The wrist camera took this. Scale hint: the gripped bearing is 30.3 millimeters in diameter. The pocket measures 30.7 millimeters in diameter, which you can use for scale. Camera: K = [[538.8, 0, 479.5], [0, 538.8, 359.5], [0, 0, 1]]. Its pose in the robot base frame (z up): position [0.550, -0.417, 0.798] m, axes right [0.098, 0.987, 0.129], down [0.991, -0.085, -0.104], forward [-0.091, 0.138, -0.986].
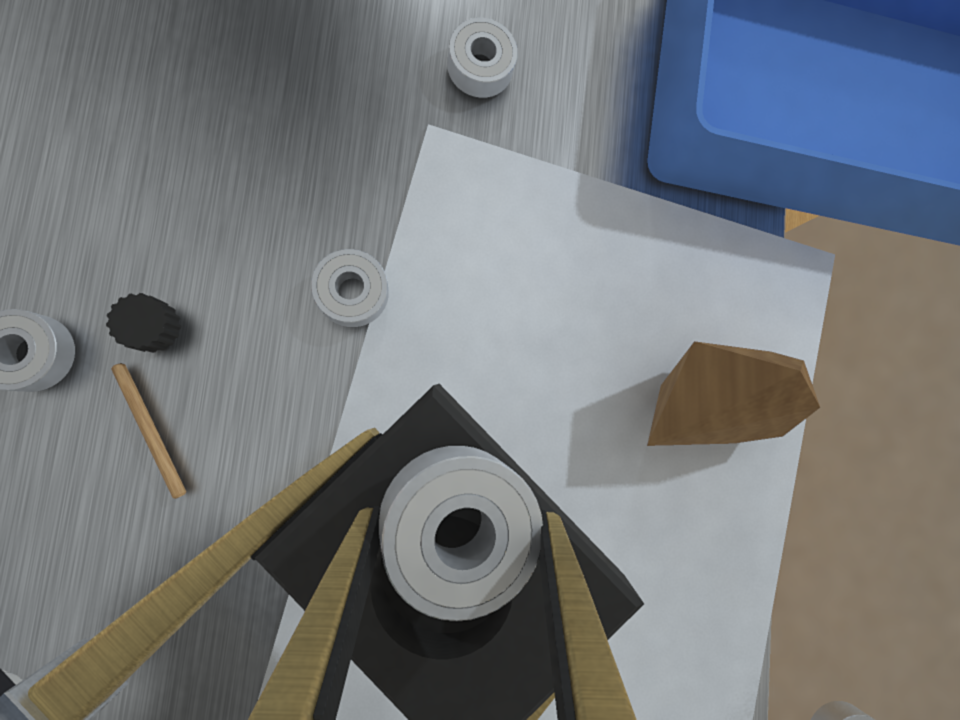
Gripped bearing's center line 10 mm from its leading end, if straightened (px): (451, 534)
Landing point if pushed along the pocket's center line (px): (455, 512)
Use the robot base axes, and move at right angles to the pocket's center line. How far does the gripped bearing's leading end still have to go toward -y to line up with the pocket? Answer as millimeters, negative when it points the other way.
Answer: 4
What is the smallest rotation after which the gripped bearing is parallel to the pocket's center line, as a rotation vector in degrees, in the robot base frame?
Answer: [13, -3, -1]
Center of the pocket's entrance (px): (442, 587)
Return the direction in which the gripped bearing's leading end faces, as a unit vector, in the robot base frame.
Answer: [-0.13, -0.09, -0.99]
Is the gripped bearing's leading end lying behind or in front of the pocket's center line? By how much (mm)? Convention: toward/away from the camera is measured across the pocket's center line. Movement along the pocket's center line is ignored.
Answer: In front, 16 mm
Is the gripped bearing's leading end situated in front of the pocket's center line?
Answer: Yes
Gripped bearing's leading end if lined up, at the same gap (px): (439, 598)
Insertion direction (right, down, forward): [0.00, 0.02, 1.00]
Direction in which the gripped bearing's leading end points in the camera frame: [-0.23, -0.01, 0.97]
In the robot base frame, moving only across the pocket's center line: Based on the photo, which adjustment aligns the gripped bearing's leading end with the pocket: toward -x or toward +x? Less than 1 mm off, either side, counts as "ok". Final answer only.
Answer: +x
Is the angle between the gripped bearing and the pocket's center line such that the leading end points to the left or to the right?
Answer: Left
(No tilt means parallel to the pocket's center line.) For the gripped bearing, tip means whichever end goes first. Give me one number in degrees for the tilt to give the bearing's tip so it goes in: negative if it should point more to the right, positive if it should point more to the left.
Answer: -14°
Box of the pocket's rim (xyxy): [371, 515, 513, 658]
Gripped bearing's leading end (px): (454, 519)
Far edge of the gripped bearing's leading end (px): (440, 593)
